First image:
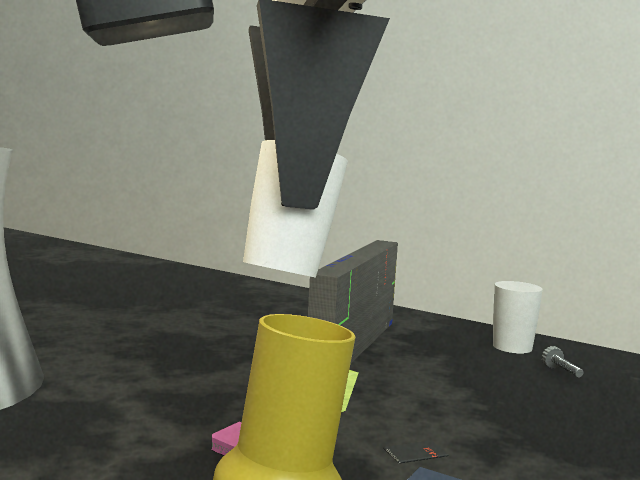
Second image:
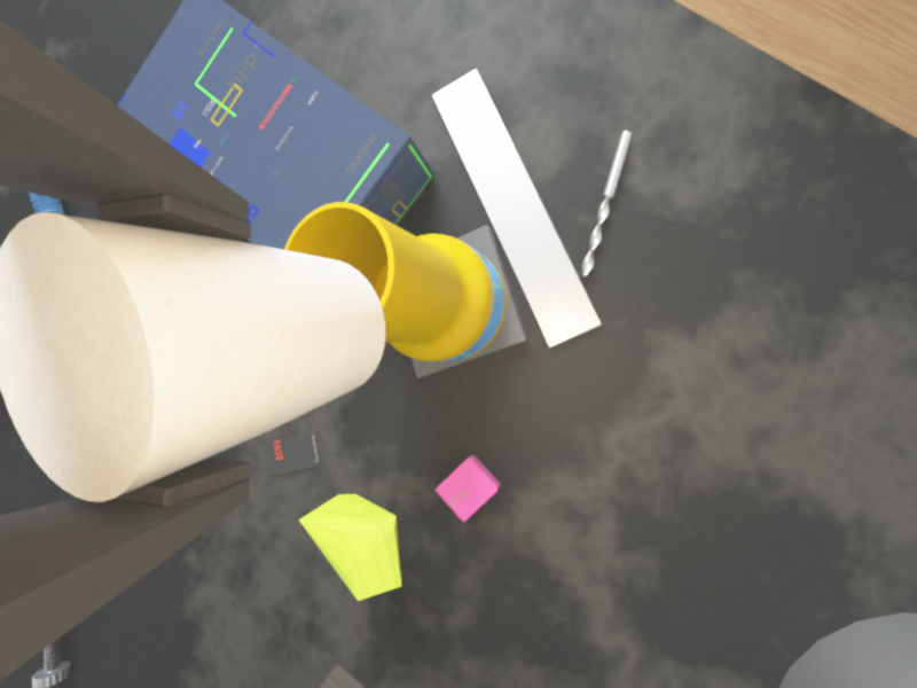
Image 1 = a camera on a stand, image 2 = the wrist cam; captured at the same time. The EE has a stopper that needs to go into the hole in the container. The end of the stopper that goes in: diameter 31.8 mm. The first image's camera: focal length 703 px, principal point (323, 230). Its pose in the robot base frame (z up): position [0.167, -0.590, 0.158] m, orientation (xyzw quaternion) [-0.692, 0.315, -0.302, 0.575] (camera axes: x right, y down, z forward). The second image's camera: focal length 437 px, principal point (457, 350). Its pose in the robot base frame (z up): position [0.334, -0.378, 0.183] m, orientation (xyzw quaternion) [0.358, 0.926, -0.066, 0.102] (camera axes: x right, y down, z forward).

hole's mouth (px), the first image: (307, 327)
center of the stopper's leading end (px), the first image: (279, 269)
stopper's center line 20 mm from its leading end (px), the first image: (290, 218)
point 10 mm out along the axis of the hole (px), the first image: (312, 300)
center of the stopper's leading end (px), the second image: (329, 327)
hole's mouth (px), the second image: (333, 271)
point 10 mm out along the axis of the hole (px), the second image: (306, 263)
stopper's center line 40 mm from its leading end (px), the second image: (118, 355)
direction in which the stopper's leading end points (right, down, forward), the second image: [0.41, -0.14, 0.90]
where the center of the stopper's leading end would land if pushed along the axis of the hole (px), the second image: (372, 331)
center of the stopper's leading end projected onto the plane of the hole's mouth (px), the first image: (271, 312)
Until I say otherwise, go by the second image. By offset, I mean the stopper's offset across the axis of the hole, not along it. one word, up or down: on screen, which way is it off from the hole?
down
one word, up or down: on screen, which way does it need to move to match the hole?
up
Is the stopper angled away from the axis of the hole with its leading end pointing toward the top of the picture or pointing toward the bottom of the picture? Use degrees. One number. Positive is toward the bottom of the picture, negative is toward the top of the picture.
-9
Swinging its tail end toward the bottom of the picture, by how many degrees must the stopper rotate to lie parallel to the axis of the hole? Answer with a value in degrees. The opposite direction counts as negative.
-9
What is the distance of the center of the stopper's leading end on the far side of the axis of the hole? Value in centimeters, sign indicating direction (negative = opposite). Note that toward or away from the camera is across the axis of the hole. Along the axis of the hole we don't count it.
-1.46
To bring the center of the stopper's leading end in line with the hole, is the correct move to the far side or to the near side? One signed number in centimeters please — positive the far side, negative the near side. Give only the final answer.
1.46
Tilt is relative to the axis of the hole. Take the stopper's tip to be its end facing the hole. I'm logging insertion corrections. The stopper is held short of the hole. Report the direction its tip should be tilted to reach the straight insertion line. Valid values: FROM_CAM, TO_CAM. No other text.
FROM_CAM
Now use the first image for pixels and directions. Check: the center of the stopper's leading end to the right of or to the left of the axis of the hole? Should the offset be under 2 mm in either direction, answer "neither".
left
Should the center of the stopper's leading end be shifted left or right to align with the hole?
right
